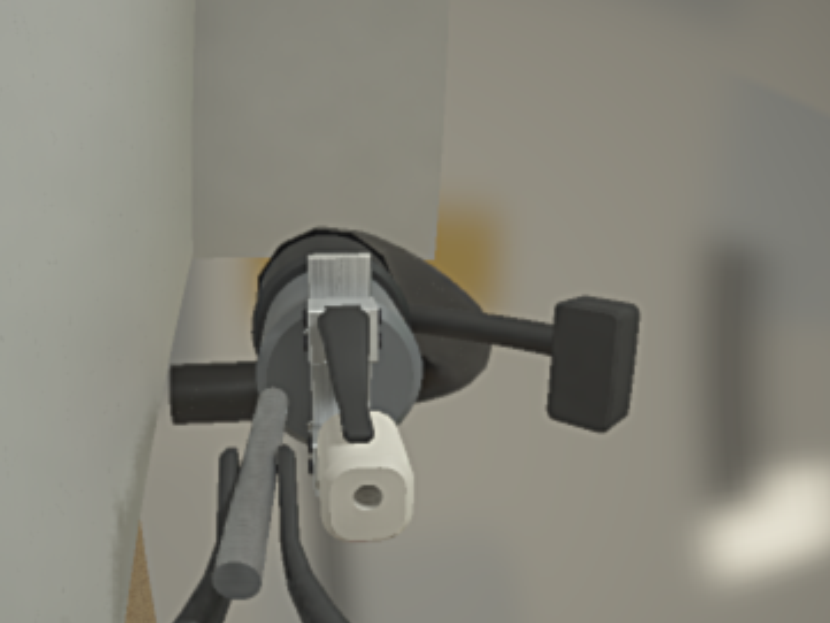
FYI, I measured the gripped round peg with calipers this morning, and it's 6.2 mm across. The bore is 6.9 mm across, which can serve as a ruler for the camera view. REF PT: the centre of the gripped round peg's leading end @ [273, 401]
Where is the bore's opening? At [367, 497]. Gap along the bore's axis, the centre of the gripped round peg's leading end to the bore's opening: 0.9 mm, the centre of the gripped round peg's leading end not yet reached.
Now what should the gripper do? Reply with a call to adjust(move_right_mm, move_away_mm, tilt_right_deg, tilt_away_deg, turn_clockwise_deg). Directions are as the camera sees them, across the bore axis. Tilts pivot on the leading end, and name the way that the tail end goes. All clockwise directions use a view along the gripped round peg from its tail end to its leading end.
adjust(18.9, 25.6, 2, 0, 0)
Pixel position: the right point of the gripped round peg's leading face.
[288, 400]
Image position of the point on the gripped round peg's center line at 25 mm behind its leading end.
[261, 457]
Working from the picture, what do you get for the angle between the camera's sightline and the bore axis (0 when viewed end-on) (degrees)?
32°
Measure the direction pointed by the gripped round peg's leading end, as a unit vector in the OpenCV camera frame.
[0.01, -0.40, 0.91]
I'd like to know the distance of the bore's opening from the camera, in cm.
13.9 cm
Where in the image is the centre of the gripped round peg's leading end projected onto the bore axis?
[368, 499]
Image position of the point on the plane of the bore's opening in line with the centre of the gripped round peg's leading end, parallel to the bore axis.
[273, 400]
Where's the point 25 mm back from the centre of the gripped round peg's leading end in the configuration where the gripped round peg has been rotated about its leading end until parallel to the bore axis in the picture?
[267, 457]
